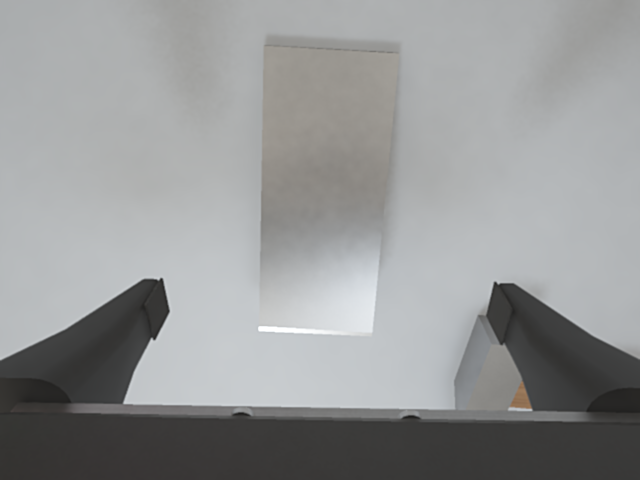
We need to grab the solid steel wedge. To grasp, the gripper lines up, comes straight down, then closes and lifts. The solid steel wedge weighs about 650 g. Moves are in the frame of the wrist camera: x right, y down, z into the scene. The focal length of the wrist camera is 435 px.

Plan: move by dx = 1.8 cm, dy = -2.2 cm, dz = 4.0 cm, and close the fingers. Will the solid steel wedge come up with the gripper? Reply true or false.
true

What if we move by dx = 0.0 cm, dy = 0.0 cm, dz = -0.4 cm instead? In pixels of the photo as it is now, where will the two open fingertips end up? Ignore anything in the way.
[161, 296] and [493, 300]

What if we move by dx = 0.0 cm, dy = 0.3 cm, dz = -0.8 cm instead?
[158, 305] and [498, 309]

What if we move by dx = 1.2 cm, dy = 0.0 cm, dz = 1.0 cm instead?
[209, 291] and [513, 295]

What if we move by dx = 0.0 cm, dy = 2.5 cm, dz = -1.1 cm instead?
[154, 379] and [503, 385]

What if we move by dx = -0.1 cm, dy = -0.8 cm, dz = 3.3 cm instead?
[192, 264] and [455, 267]

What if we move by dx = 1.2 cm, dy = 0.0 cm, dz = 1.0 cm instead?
[209, 291] and [512, 295]

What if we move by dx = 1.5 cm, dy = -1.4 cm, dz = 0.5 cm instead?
[213, 254] and [525, 258]
